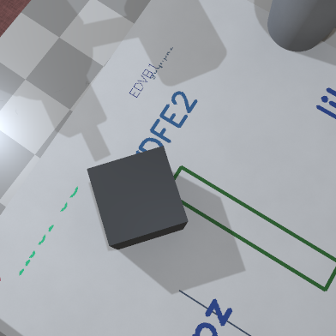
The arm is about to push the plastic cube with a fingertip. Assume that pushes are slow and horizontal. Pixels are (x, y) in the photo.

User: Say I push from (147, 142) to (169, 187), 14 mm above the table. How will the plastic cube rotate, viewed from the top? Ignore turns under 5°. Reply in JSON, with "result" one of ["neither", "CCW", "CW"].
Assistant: {"result": "CW"}
